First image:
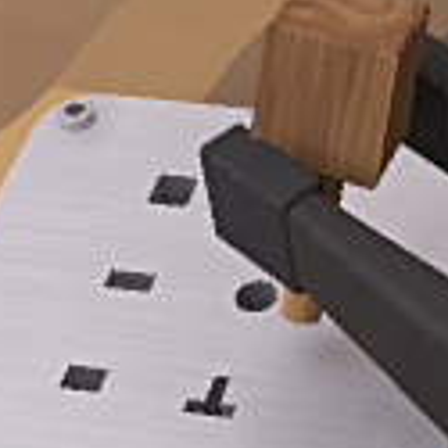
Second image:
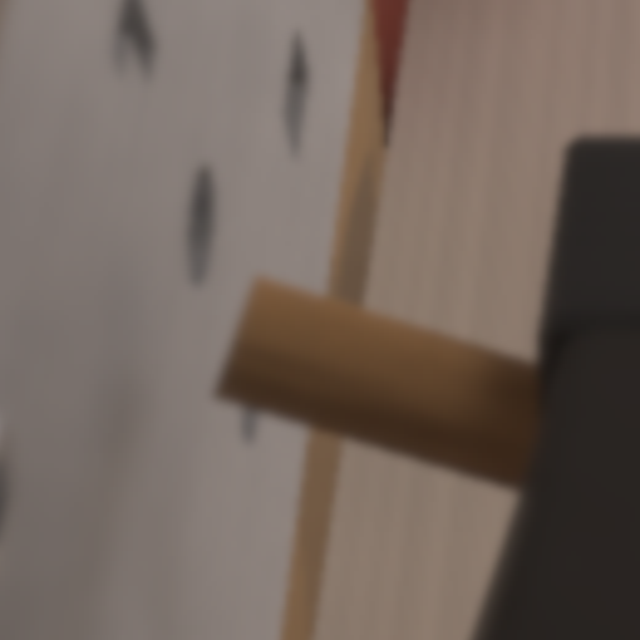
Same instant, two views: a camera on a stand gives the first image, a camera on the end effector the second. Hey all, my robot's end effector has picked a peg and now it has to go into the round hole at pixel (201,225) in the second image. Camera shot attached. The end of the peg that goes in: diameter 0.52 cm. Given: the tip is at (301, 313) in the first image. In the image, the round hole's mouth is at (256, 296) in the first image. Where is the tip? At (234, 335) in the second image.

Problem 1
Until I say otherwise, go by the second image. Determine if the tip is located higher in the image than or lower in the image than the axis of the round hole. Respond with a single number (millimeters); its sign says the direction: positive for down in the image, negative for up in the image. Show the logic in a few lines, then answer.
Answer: Tip at (234, 335), round hole at (201, 225)
Gap along the axis ≈ 3.5 mm
Pushed straight in, it lands at (153, 335)
Its miss has a component of 110.0 px down in the image
Scale that way ≈ 23.43 px/mm
Offset = 110.0 / 23.43 = 4.7 mm
Answer: 4.7
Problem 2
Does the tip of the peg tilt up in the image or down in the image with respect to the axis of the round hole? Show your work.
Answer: Tip at (234, 335)
10 mm back along its center line: (453, 404)
If it were straight, that would be at (465, 334)
The difference has a component of 70.7 px down in the image
At about 24.52 px/mm, that's 70.7 / 24.52 = 2.9 mm
Its rear end leans asin(2.9 / 10) = 17° that way, so its tip points up in the image
Answer: up
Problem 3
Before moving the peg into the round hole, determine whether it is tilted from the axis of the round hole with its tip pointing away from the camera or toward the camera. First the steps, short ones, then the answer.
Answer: If it were straight, the peg would be seen about 79° from end-on
It's seen about 89° from end-on
Its rear end leans 89 - 79 = 10° away from the camera, so its tip points toward the camera
Answer: toward
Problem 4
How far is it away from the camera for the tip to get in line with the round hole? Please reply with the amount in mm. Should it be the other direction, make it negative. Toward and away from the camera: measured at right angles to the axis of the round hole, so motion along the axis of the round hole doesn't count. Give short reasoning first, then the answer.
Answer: The second image: tip at (234, 335), round hole at (201, 225)
The first image: tip at (301, 313), round hole at (256, 296)
Let g be the gap along the axis, d the offset away from the second image's camera, and s the offset downward in the second image
s ≈ 4.7 mm
In the second image it looks 1.7 mm out along the axis: 0.98 g + 0.21 d = 1.7
In the first image it looks -3.1 mm out along the axis: 0.71 g + 0.7 d + 0.03 s = -3.1
Solving: g = 3.5 mm, d = -8.2 mm
Answer: 8.2
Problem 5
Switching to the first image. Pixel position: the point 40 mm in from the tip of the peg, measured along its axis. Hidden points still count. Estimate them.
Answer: (348, 27)
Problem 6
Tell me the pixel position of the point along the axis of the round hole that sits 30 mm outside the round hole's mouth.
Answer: (223, 119)
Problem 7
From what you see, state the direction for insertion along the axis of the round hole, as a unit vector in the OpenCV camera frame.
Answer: [0.08, 0.78, 0.62]
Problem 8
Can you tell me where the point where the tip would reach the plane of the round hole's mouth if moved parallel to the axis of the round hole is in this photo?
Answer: (304, 332)
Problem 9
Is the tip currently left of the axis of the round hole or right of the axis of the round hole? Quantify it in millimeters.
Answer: right, 5.1 mm
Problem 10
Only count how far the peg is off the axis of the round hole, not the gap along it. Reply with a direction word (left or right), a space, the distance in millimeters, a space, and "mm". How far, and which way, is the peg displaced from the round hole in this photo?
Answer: right 5.1 mm
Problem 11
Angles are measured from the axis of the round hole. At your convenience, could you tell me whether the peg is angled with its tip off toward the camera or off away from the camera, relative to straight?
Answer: Toward
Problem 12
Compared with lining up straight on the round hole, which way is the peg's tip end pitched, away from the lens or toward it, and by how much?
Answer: Toward the lens, 11°
